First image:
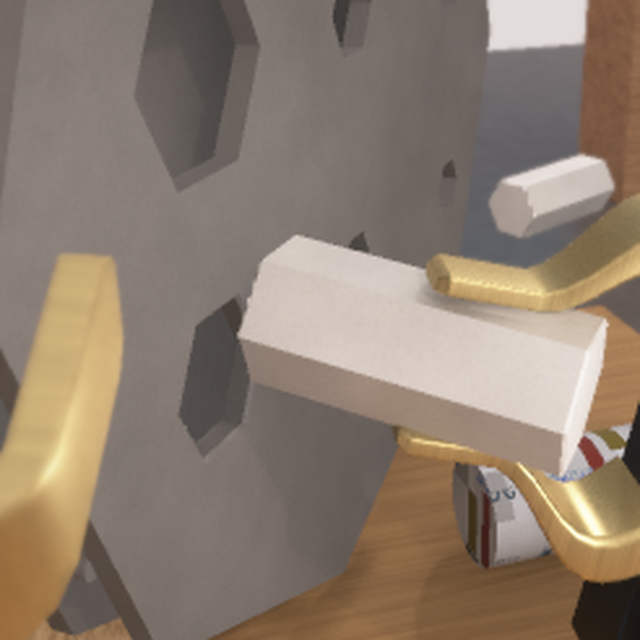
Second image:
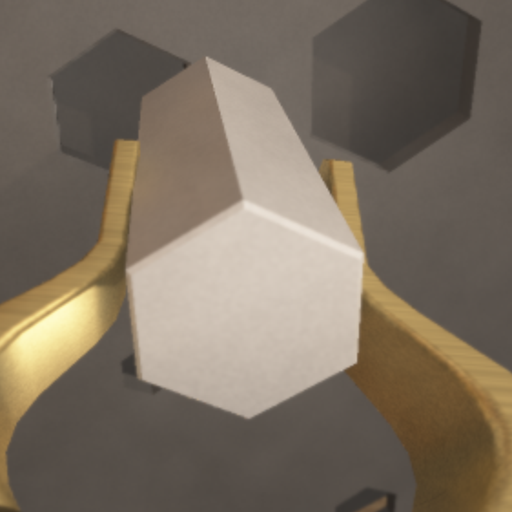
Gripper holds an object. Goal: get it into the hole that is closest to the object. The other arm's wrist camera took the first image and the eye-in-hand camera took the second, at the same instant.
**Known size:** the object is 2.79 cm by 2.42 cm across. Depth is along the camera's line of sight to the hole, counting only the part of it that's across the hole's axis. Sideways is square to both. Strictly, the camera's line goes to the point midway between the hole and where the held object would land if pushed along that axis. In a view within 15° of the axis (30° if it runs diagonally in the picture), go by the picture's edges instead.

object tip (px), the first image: (271, 307)
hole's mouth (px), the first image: (222, 377)
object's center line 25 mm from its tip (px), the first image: (397, 343)
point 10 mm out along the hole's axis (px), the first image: (269, 386)
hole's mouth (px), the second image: (124, 109)
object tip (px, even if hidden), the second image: (208, 127)
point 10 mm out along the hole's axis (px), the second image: (128, 125)
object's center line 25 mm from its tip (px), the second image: (219, 182)
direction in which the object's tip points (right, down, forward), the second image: [-0.04, -0.39, 0.92]
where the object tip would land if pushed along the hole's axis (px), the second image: (198, 111)
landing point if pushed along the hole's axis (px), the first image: (223, 299)
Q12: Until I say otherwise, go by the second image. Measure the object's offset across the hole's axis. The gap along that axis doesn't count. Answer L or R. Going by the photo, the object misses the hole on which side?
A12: R
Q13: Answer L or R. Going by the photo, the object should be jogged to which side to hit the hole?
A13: L
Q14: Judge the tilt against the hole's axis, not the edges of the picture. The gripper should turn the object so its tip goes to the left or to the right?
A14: So the tip goes to the left.
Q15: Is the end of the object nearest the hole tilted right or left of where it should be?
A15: right
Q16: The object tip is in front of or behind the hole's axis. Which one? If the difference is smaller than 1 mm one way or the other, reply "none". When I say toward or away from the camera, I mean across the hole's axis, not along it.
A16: behind
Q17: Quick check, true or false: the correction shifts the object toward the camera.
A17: True
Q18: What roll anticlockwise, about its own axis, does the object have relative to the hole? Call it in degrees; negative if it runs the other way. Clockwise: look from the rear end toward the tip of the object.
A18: 0
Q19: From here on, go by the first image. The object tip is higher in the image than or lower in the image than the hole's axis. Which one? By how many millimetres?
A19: higher, 14.4 mm
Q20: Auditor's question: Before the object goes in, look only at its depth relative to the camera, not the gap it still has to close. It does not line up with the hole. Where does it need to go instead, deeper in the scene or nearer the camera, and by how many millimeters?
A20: Deeper in the scene, 5.0 mm
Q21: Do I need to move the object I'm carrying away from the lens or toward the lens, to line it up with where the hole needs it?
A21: I need to move it away from the lens.
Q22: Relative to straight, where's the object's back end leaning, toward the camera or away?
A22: It's leaning away from the camera.
